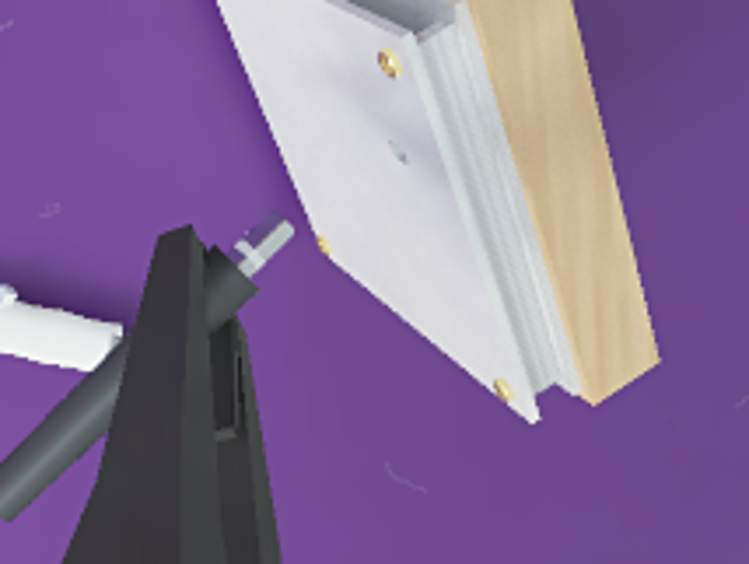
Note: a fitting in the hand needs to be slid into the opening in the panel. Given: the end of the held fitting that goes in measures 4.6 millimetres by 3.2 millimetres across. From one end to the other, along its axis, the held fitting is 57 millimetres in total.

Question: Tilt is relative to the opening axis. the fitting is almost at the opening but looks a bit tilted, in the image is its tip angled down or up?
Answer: its tip is angled up.
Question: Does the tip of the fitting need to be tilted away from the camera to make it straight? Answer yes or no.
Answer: yes
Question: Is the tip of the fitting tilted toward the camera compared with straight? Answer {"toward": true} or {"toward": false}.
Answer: {"toward": true}
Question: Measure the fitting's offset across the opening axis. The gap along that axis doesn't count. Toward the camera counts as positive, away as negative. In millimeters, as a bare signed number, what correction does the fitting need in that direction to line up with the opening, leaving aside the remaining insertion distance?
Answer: -29.0
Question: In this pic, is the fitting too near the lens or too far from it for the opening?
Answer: Too near
